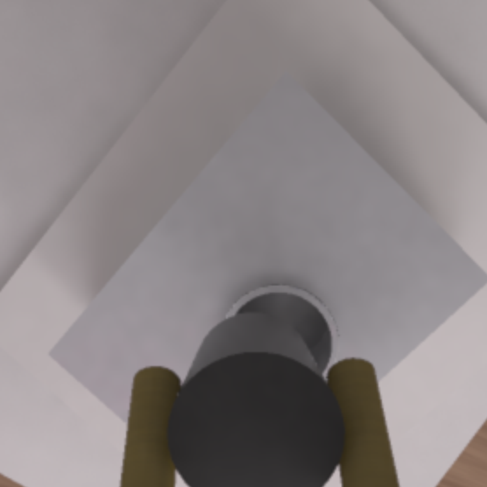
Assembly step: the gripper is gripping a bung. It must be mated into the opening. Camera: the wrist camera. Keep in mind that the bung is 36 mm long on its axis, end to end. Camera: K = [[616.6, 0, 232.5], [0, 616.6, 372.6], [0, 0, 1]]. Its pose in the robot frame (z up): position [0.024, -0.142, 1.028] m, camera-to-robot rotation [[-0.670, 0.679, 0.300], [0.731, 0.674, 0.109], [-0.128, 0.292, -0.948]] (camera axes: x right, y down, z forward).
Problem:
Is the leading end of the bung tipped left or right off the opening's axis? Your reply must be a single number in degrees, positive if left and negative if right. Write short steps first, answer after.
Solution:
Leading end at [253, 369]
30 mm back along its center line: [255, 422]
If it were straight, that would be at [235, 421]
The difference has a component of 19.8 px right
At about 6.06 px/mm, that's 19.8 / 6.06 = 3.3 mm
Its back end leans asin(3.3 / 30) = 6° that way, so its leading end points left
So: 6
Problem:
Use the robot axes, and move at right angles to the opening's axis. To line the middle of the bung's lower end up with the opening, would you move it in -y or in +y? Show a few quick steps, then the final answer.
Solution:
Move right ≈ 4.0 mm, along [-0.68, 0.74, 0.00]
Move down in the image ≈ 0.3 mm, along [0.74, 0.68, 0.00]
y: 4.0 × 0.74 + 0.3 × 0.68 = 3.2 mm
So: +y
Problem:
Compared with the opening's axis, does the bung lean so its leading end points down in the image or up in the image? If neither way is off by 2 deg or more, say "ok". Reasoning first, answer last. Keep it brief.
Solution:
Leading end at [253, 369]
30 mm back along its center line: [255, 422]
If it were straight, that would be at [235, 421]
The difference has a component of 0.1 px up in the image
At about 5.67 px/mm, that's 0.1 / 5.67 = 0.0 mm
Its back end leans asin(0.0 / 30) = 0° that way
So: ok
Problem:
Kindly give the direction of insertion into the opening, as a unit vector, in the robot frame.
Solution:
[0.00, 0.00, -1.00]
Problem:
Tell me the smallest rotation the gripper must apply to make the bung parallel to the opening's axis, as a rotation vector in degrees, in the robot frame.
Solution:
[5, 4, 0]
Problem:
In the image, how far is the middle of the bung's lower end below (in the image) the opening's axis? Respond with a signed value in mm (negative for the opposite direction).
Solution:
-0.3
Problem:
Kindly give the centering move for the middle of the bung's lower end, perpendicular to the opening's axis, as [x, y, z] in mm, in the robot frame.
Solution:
[-2.5, 3.2, 0.0]
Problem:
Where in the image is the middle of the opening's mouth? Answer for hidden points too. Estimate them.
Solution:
[278, 345]
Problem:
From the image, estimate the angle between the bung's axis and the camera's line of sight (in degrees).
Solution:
17 deg
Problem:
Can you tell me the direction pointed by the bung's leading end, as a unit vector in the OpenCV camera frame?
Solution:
[0.02, -0.29, 0.96]
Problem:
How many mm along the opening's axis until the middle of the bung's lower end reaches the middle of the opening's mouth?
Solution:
Hard to tell from nearly end-on: about 10 to 26 mm. A look from the side would settle it.
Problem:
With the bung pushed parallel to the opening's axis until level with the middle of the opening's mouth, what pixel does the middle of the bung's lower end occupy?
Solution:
[261, 343]
